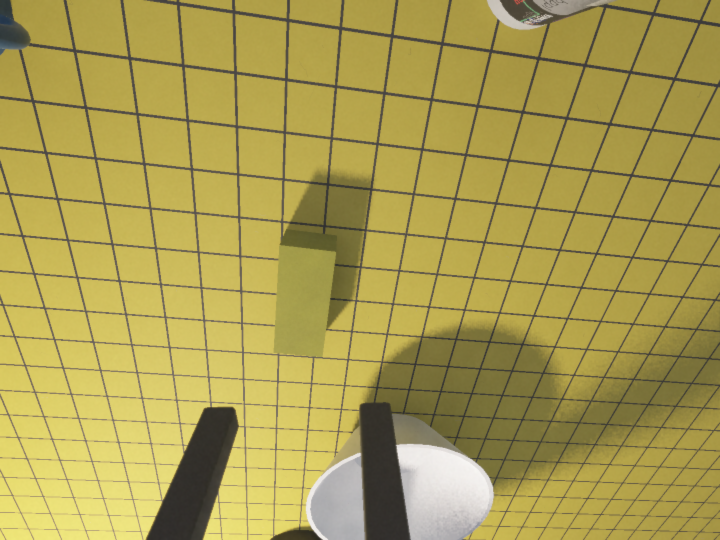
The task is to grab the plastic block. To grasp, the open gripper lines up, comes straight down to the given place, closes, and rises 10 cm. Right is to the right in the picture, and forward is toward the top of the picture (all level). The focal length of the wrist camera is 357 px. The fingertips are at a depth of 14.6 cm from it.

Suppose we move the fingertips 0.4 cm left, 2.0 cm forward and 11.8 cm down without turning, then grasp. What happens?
It's held firmly, and lifts cleanly.

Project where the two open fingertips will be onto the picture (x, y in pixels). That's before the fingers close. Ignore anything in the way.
(273, 253) and (346, 252)
